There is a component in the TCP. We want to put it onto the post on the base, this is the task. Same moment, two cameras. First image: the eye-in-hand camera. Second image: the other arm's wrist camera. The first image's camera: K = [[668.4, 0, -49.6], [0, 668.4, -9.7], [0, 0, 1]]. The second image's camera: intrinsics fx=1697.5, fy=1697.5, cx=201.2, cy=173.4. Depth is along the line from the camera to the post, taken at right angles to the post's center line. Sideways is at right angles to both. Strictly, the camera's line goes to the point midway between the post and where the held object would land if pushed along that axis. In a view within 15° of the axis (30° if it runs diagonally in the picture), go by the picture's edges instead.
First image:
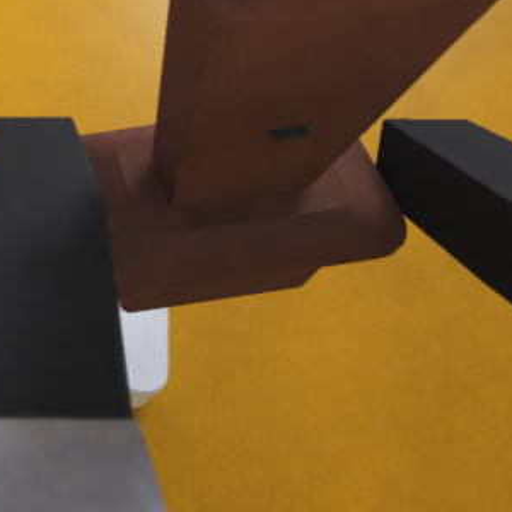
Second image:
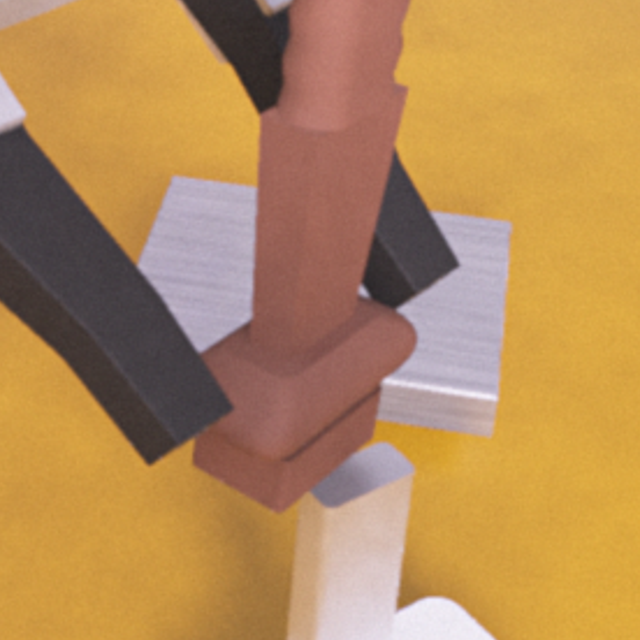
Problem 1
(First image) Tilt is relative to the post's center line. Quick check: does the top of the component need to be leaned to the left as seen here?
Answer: No.
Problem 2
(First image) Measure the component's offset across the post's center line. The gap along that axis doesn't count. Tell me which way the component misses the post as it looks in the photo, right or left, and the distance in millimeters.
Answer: Right, 10.4 millimeters
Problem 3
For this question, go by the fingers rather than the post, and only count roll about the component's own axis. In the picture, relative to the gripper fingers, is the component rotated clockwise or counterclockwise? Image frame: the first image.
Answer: It's rotated counterclockwise.
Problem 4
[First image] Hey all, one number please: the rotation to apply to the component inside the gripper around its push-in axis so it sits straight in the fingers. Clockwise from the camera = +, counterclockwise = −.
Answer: 7°
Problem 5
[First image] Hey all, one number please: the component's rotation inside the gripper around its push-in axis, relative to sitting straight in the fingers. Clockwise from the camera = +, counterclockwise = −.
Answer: -7°
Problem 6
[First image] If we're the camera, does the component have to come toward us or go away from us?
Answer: away from us
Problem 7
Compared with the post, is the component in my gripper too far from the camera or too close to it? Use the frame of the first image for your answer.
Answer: It's too close to the camera.
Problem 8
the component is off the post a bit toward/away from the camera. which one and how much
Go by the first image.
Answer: toward, 1.7 mm
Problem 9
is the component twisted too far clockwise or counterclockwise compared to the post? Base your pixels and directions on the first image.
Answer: counterclockwise
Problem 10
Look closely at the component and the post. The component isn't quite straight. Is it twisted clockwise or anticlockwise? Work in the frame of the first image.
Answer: anticlockwise
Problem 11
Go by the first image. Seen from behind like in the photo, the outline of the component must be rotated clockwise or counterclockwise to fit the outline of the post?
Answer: clockwise
